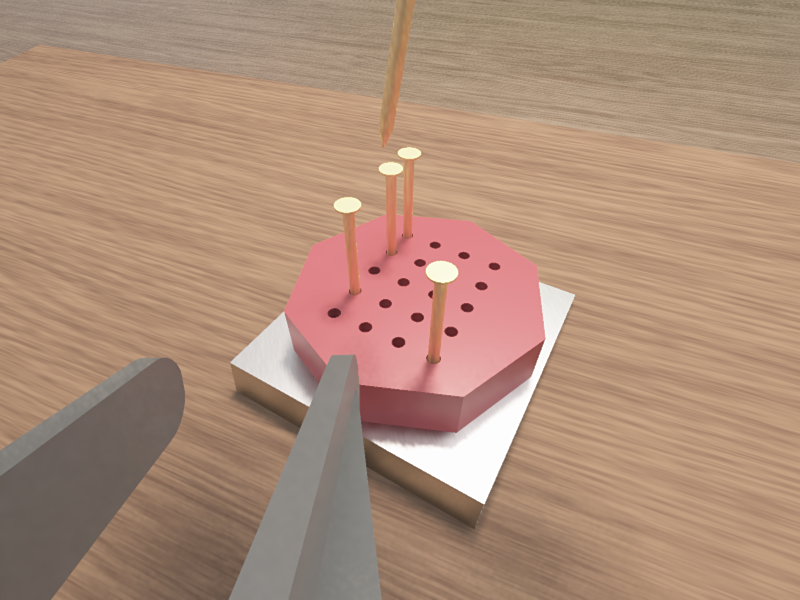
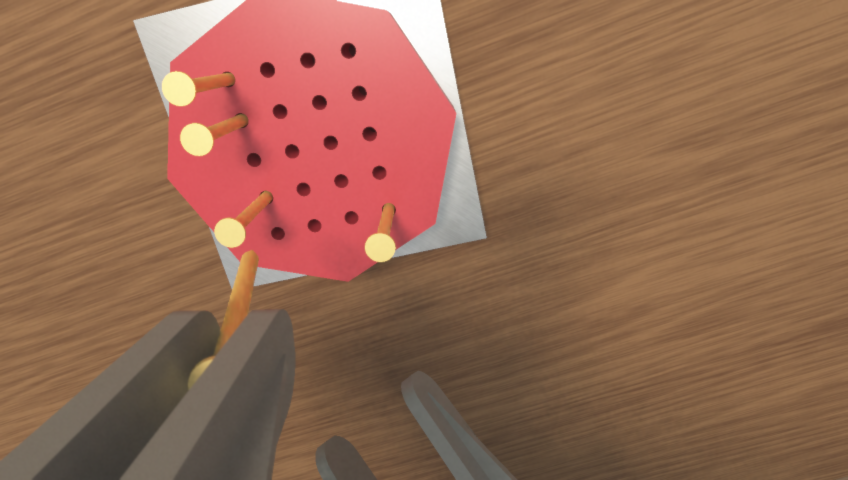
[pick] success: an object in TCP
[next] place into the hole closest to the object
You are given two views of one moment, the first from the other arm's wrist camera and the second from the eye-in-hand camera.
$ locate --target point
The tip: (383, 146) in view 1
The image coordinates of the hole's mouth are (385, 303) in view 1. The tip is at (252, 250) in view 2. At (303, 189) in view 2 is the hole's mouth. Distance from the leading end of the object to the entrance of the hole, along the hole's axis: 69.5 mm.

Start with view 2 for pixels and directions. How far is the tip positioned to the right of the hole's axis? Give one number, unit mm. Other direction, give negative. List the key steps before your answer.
Tip at (252, 250), hole at (303, 189)
Gap along the axis ≈ 69.5 mm
Pushed straight in, it lands at (304, 188)
Its miss has a component of 0.7 px right
Scale that way ≈ 2.56 px/mm
Offset = 0.7 / 2.56 = 0.3 mm
Answer: 0.3

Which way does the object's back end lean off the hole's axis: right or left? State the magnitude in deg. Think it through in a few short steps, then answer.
Tip at (252, 250)
30 mm back along its center line: (241, 295)
If it were straight, that would be at (213, 297)
The difference has a component of 27.4 px right
At about 4.44 px/mm, that's 27.4 / 4.44 = 6.2 mm
Its back end leans asin(6.2 / 30) = 12° that way, so its tip points left
Answer: 12° right
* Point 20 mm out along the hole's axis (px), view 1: (384, 267)
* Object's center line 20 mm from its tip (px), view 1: (392, 84)
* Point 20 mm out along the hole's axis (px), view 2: (292, 203)
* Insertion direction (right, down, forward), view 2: [0.01, -0.33, 0.94]
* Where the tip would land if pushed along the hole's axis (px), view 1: (386, 303)
